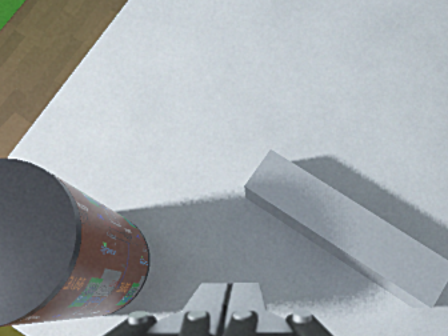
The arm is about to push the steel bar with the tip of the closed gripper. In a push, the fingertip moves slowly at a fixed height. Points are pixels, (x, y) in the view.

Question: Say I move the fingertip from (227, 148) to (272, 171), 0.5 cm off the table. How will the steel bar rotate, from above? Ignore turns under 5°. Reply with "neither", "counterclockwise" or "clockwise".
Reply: neither
